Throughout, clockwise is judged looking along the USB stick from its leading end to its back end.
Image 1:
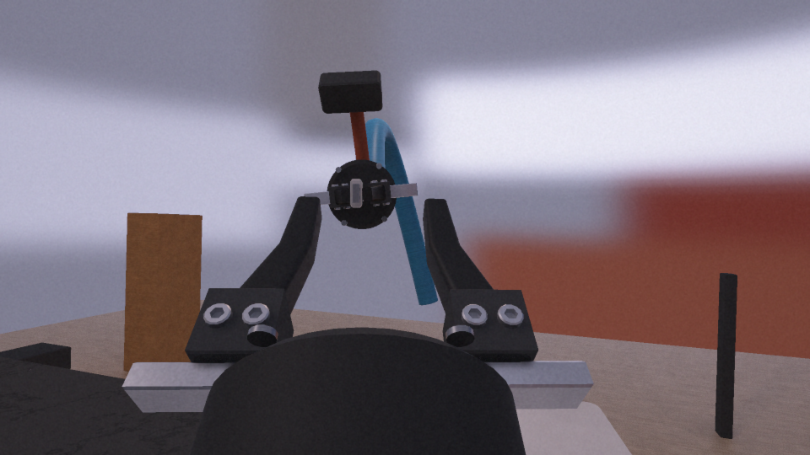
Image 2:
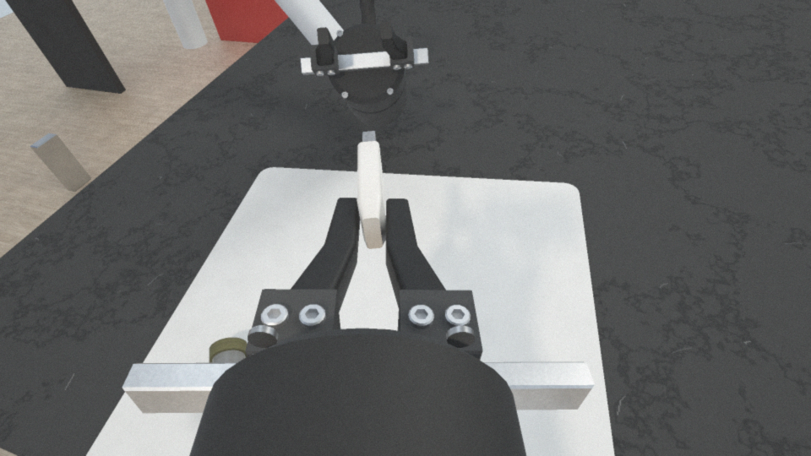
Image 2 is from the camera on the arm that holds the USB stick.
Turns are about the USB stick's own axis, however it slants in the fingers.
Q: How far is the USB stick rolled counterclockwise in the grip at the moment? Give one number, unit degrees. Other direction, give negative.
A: -6

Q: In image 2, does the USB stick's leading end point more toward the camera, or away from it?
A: away
